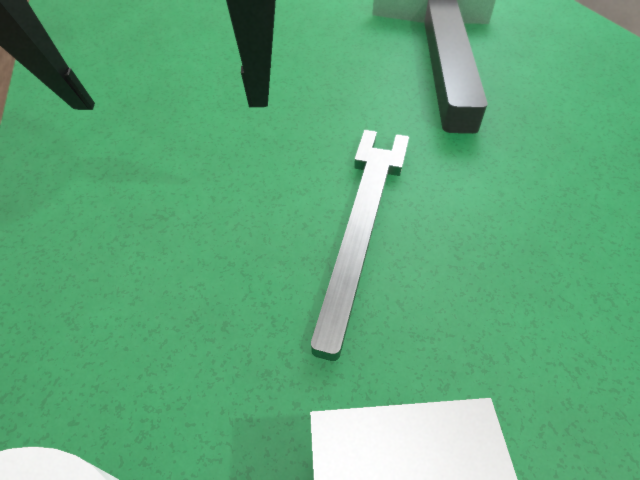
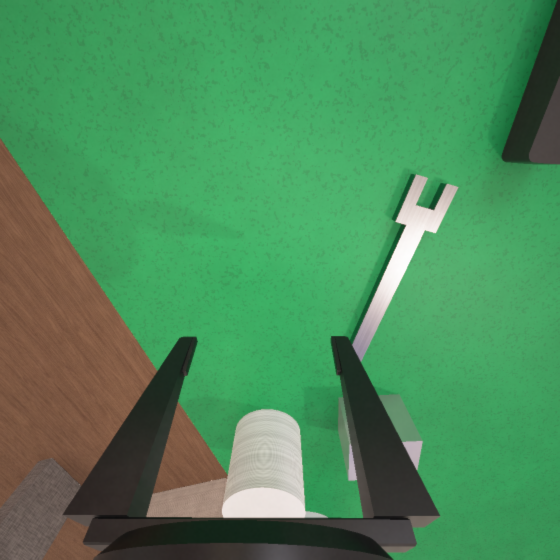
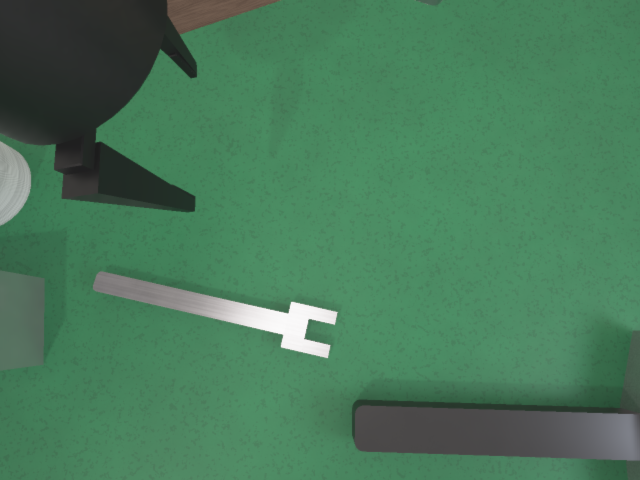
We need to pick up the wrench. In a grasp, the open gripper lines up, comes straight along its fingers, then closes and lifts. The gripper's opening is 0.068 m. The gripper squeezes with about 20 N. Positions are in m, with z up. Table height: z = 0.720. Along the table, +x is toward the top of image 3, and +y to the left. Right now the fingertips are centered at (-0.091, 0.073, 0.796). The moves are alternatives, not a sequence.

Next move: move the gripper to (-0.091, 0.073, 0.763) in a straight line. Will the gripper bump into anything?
No.

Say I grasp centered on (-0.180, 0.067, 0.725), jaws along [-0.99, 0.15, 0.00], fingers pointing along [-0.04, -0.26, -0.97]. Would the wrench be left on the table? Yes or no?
No

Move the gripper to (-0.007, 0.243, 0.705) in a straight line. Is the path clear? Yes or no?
No

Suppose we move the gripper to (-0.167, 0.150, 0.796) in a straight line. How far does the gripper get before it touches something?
All the way

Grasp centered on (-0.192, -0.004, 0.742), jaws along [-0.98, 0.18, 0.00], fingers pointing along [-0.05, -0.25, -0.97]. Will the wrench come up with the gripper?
No.

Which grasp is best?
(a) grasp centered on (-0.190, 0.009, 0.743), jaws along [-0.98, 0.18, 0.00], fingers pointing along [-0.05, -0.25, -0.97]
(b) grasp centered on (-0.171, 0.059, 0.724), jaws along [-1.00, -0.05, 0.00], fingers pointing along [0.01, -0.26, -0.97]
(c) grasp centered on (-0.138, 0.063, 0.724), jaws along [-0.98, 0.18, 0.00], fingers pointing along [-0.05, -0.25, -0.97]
(b)

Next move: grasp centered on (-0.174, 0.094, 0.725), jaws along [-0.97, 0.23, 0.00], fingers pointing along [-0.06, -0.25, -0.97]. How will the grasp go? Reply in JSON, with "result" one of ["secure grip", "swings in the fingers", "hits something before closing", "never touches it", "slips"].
{"result": "secure grip"}

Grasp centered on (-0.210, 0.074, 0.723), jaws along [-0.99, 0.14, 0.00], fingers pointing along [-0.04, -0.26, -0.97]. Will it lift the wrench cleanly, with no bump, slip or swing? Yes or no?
No
